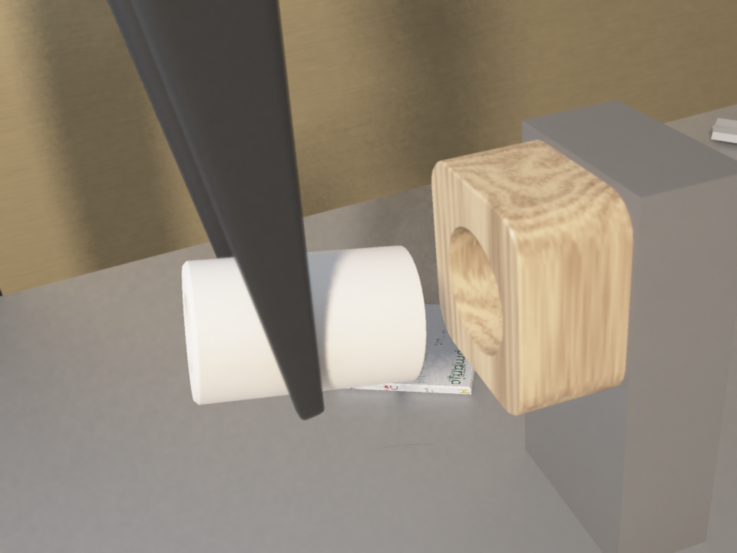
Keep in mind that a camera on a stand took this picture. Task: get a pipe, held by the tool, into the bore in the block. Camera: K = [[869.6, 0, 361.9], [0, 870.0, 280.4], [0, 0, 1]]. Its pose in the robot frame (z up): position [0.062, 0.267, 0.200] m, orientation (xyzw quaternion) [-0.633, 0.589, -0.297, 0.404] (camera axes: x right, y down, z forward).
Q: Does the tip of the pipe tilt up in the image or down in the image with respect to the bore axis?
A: Down

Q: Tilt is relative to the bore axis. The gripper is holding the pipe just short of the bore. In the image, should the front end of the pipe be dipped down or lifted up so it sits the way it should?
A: up

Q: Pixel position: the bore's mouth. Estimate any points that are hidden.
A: [474, 291]

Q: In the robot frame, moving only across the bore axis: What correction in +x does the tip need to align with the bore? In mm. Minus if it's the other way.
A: +1.5

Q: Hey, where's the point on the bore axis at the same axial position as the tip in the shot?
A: [401, 309]

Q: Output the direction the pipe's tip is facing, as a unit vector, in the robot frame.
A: [0.37, -0.92, -0.15]

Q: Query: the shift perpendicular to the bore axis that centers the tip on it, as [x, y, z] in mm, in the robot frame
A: [1.5, 0.7, 0.0]

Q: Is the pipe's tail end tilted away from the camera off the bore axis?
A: No

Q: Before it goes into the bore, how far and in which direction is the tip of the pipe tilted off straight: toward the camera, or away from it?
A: 2.4° away from the camera

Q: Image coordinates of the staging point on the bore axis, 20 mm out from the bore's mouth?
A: [400, 310]

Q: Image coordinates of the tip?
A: [403, 313]

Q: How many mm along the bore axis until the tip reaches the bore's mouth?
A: 19.6 mm

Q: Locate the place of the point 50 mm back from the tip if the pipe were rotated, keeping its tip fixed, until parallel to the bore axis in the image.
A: [204, 364]

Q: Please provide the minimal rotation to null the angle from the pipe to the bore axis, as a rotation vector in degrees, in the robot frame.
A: [-8, -4, 3]

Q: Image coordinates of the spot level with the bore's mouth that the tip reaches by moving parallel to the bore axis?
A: [476, 294]

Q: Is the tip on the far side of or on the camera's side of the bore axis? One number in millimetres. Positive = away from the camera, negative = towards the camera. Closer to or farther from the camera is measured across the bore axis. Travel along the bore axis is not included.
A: -1.4

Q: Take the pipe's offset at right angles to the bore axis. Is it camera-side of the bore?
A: Yes.

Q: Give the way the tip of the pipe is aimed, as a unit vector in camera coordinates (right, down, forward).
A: [0.97, -0.08, 0.24]

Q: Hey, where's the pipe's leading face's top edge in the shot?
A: [396, 246]

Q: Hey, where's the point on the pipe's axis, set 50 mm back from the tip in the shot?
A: [199, 332]

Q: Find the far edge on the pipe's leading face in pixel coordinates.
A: [386, 317]
